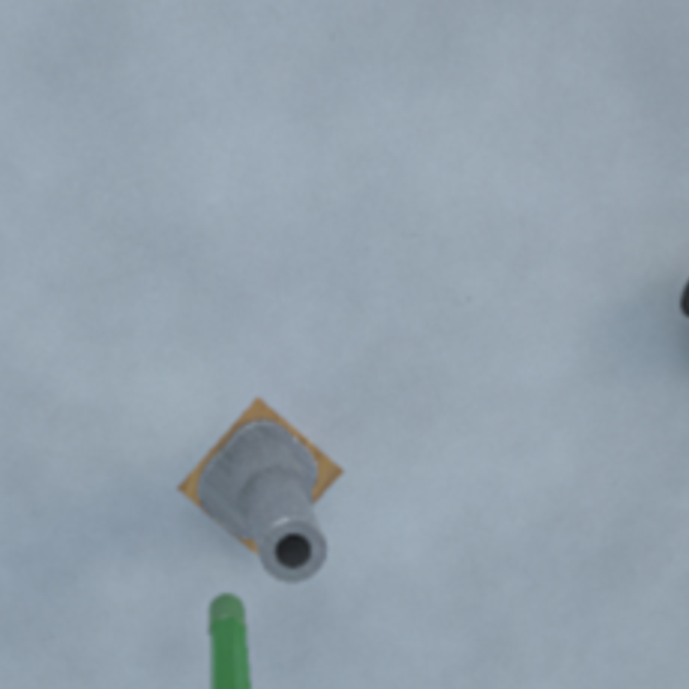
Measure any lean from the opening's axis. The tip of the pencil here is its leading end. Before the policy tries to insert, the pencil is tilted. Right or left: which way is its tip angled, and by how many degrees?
Right, 3 degrees
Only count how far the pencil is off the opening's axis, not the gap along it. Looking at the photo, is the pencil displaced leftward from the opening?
Yes
